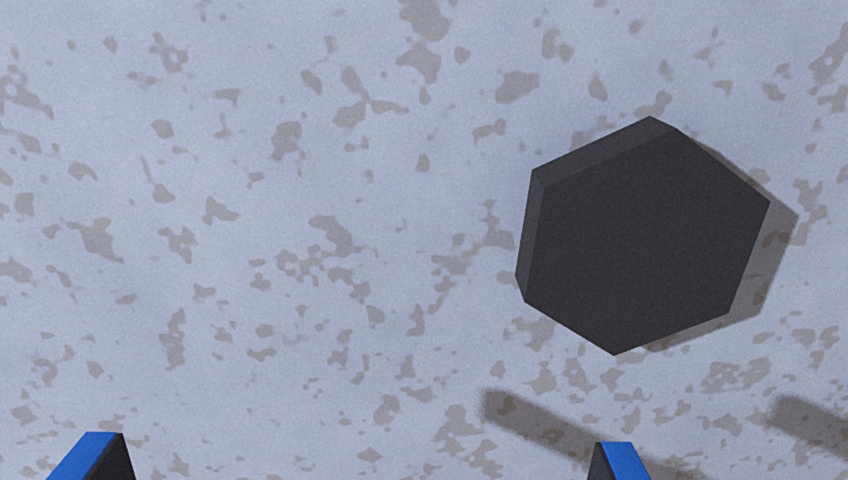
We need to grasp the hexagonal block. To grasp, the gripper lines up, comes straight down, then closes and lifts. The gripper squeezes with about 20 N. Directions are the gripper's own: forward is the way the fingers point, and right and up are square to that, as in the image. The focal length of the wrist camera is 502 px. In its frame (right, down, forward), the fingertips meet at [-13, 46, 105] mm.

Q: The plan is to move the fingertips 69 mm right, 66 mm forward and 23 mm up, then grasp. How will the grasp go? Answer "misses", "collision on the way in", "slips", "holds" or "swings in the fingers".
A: holds

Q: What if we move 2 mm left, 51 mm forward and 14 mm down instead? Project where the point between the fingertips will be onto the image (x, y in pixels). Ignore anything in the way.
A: [374, 359]

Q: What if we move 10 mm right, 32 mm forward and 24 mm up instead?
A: [412, 286]

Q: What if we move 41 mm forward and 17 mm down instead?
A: [377, 389]

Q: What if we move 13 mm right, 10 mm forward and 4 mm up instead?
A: [422, 413]
